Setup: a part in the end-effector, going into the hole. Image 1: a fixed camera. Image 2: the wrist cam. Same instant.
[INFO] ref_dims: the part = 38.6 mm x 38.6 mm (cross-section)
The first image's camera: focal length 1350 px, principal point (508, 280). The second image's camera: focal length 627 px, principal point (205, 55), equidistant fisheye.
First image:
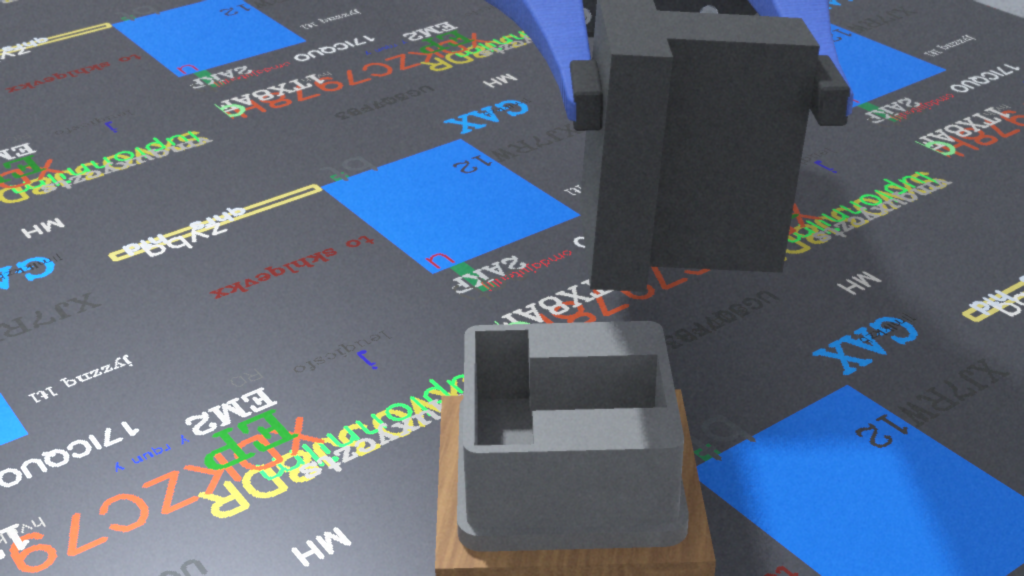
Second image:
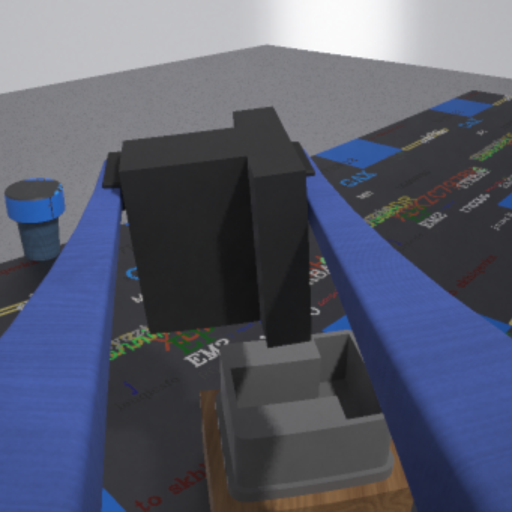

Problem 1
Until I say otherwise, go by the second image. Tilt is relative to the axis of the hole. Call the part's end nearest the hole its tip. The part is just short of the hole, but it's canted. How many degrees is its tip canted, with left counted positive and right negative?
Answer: -3.3°
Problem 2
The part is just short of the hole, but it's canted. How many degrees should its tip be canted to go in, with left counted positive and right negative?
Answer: +3.3°
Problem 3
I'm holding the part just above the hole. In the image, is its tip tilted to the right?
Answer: Yes
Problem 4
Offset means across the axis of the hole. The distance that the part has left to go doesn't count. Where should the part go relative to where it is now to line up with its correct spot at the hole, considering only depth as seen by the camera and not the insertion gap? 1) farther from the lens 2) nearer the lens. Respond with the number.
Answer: 1
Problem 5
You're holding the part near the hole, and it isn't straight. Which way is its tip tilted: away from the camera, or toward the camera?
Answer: away
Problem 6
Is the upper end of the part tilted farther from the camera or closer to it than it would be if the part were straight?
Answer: closer
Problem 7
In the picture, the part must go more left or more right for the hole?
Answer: More right
